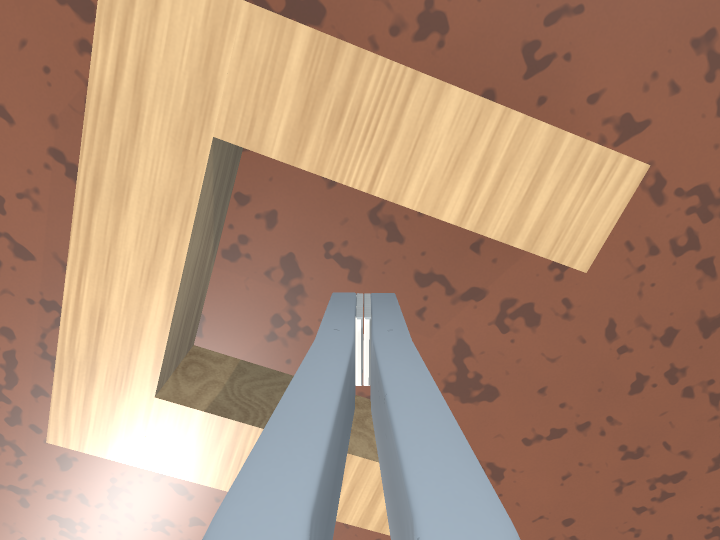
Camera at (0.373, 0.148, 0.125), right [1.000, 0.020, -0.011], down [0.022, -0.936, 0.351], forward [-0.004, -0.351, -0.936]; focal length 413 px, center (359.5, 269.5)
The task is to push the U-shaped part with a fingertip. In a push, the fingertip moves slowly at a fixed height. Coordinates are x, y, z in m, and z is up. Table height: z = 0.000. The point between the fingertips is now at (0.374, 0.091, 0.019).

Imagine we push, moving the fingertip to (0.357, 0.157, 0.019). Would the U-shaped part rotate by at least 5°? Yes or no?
Yes
